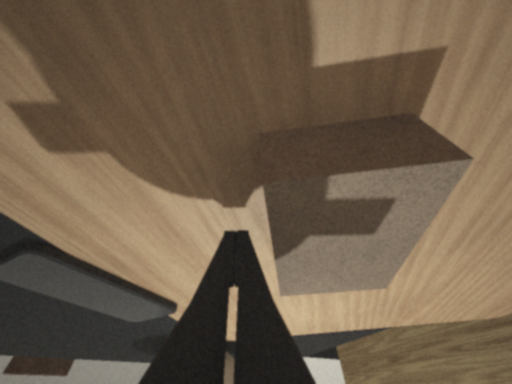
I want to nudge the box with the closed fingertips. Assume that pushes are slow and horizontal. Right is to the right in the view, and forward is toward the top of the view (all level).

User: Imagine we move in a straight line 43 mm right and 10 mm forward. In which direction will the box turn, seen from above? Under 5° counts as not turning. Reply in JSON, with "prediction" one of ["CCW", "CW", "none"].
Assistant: {"prediction": "none"}

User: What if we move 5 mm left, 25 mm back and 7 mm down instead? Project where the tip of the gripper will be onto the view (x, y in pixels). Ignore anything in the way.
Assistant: (232, 246)

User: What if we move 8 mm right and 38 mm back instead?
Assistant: (251, 266)
